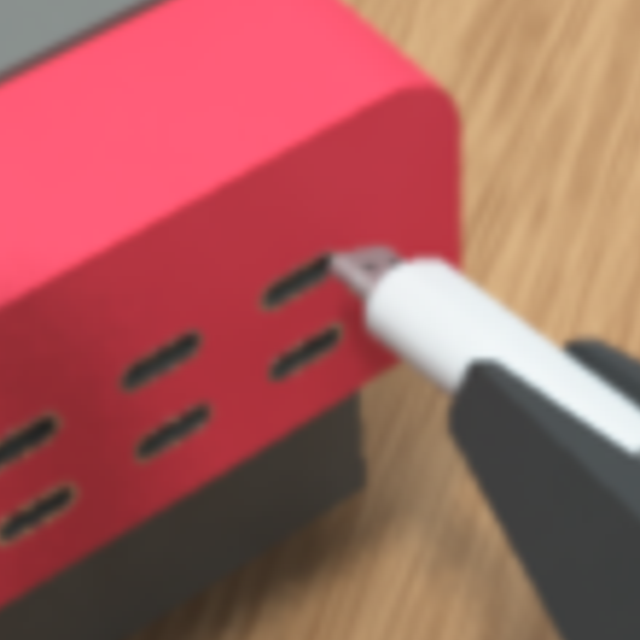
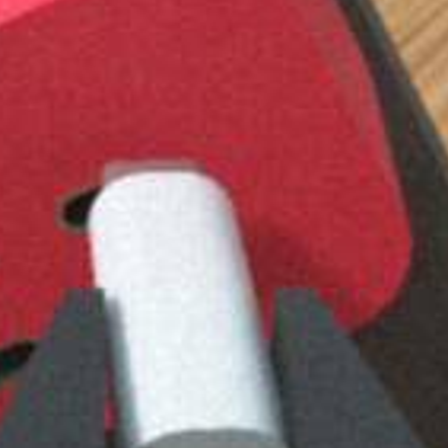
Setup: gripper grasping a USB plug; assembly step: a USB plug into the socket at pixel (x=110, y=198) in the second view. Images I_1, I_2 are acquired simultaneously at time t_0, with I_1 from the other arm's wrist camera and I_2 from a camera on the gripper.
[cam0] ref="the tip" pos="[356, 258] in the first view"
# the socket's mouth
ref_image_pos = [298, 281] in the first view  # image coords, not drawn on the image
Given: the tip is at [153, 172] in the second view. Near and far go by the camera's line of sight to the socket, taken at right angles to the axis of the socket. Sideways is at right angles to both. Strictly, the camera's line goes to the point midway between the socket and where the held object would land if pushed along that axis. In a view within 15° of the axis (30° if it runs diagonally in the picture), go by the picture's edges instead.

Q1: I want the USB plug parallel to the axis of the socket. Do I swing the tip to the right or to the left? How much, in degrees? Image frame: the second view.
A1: Right, 4°
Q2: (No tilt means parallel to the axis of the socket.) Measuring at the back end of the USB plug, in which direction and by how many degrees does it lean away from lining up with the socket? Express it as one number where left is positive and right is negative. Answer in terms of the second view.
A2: -4°
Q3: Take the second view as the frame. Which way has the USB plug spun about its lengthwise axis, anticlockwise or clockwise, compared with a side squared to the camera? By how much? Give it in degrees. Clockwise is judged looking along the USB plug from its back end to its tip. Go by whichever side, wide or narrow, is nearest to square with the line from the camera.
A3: Clockwise, 9°
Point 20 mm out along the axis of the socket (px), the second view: [111, 348]
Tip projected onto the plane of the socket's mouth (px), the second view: [152, 151]
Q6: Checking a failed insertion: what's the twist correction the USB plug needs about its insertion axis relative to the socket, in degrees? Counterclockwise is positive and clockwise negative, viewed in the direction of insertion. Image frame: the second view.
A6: 27°
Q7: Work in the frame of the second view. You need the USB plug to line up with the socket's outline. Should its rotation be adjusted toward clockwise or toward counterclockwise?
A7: It should be adjusted toward counterclockwise.
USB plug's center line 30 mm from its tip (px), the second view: [193, 396]
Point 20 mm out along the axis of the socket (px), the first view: [420, 401]
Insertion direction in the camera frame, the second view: [0.00, -0.47, 0.88]
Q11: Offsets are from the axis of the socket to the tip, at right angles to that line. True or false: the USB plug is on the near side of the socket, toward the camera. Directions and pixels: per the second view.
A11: True
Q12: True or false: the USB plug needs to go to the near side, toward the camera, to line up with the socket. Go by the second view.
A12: False
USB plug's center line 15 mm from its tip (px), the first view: [459, 339]
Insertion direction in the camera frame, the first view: [-0.67, -0.52, 0.53]
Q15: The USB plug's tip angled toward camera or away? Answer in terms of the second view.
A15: away
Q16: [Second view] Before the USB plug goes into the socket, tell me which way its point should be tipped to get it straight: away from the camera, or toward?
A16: Toward
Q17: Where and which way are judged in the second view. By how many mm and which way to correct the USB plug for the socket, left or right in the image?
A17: 3.5 mm left
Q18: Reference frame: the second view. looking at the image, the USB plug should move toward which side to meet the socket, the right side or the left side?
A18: the left side
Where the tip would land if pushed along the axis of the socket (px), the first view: [337, 240]
